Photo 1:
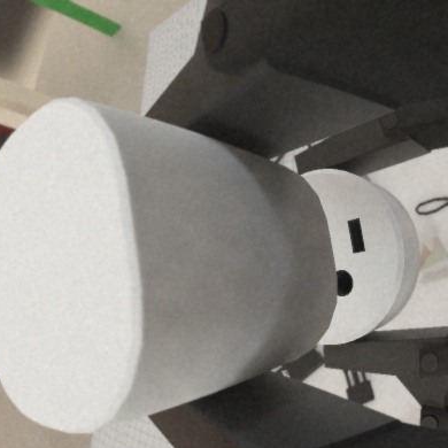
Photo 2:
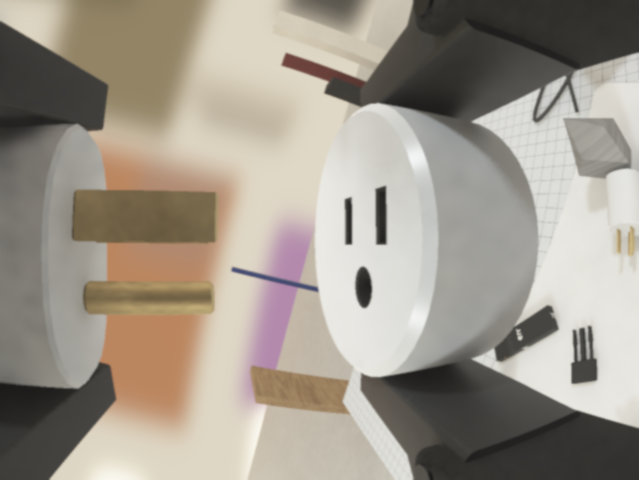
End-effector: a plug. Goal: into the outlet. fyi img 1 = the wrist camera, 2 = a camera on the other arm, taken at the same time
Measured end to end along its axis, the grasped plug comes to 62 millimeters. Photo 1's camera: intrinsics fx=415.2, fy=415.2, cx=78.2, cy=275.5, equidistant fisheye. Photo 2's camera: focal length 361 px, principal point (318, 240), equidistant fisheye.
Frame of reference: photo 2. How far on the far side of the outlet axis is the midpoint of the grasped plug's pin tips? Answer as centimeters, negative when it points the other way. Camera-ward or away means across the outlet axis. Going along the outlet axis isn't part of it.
-0.03

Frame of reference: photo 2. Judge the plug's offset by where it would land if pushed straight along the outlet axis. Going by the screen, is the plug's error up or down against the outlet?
The error is down on the screen.

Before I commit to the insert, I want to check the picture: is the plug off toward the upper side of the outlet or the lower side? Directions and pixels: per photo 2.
It's off toward the lower side in the picture.

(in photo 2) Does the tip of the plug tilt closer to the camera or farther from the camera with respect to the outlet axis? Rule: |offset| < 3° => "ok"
farther

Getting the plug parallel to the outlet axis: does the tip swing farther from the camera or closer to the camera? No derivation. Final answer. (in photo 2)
closer

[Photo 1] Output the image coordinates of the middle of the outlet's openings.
(338, 260)

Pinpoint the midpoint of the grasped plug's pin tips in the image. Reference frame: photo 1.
(297, 265)

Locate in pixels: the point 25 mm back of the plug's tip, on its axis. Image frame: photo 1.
(234, 265)

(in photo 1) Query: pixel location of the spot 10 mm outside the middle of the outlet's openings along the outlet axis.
(322, 260)

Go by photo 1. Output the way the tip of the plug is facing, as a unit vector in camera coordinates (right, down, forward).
[0.82, -0.02, 0.57]

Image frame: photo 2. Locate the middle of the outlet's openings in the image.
(363, 250)

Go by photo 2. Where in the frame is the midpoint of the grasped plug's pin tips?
(213, 257)

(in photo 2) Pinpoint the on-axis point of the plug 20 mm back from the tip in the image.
(78, 256)

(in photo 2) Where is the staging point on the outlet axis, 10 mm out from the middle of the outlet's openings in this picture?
(302, 251)

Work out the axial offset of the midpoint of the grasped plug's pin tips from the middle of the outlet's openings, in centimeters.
2.34

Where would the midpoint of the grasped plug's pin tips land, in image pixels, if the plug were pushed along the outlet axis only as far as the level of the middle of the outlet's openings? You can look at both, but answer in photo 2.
(364, 255)

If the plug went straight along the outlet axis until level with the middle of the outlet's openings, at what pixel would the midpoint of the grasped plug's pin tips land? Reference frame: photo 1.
(339, 263)

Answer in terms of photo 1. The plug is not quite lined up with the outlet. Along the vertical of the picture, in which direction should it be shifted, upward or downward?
Upward
